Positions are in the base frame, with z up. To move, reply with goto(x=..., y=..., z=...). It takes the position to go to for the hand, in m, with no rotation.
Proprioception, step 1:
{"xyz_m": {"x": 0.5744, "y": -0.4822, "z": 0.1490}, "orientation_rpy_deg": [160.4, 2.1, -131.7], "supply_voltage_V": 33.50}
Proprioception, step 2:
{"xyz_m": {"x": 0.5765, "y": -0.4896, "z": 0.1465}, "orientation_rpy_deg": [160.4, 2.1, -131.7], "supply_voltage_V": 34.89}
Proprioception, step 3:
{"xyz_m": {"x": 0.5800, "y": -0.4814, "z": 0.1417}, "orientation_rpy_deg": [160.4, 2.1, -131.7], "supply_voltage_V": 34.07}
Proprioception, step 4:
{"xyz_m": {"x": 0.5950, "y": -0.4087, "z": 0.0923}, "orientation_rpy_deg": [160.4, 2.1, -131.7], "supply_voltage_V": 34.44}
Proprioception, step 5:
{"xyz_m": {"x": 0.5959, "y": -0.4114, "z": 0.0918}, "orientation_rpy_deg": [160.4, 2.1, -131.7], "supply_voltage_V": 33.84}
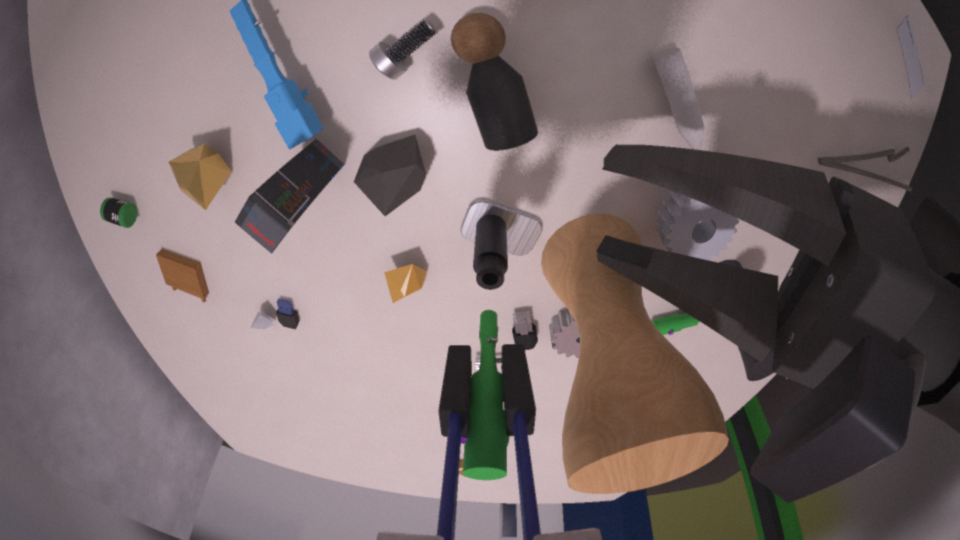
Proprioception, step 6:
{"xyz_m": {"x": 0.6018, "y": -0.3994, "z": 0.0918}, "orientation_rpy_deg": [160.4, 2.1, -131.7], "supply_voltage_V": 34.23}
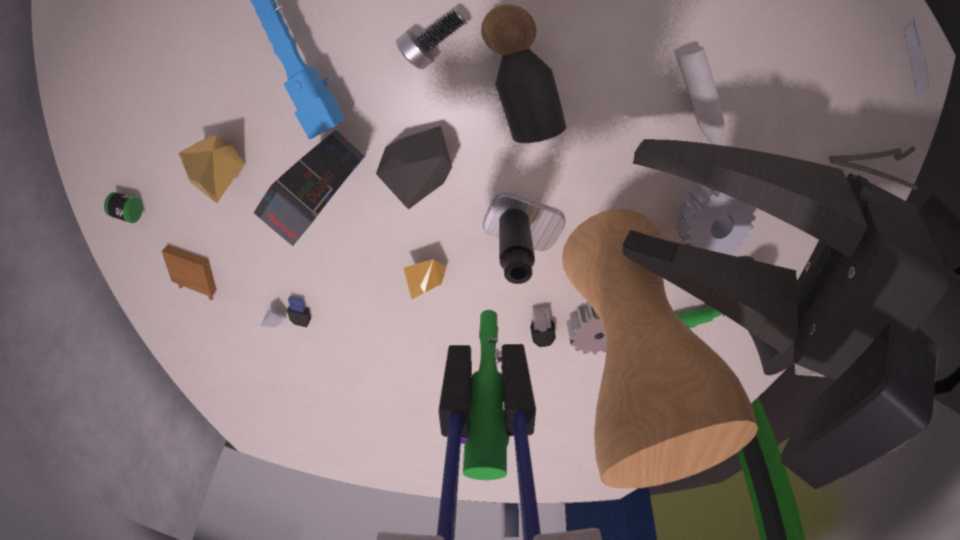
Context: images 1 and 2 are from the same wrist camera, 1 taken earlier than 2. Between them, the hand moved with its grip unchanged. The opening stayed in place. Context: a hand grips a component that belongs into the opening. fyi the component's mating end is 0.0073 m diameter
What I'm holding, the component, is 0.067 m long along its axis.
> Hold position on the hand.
goto(x=0.6018, y=-0.3994, z=0.0918)

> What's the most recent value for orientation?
[160.4, 2.1, -131.7]

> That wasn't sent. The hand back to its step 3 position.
goto(x=0.5800, y=-0.4814, z=0.1417)
